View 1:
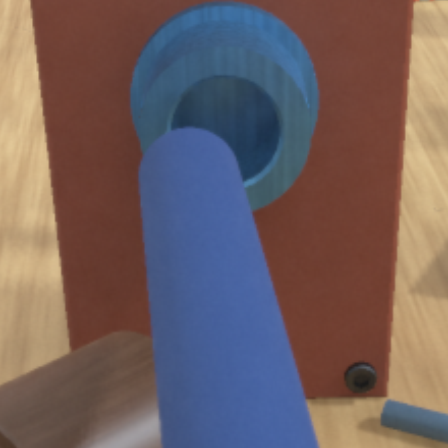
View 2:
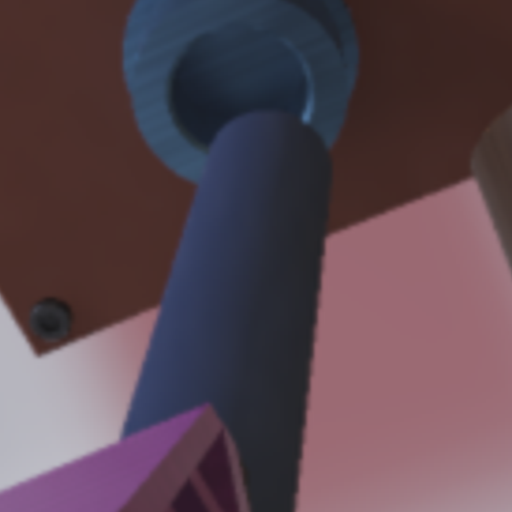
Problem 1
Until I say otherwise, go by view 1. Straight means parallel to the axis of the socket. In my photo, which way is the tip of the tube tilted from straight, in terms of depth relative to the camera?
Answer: Away from the camera

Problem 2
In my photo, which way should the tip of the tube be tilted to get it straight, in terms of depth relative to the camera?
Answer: Toward the camera

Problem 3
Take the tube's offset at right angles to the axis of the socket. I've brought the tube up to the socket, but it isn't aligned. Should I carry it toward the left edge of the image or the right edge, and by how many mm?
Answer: The right edge, 5.2 mm

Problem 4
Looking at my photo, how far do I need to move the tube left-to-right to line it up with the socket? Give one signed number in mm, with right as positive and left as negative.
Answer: +5.2 mm

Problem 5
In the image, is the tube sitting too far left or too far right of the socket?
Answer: Left

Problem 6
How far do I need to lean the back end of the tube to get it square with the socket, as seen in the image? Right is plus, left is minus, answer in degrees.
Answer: -5°

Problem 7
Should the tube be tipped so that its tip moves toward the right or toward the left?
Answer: Its tip should move toward the right.

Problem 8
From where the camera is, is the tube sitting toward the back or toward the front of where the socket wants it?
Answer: back
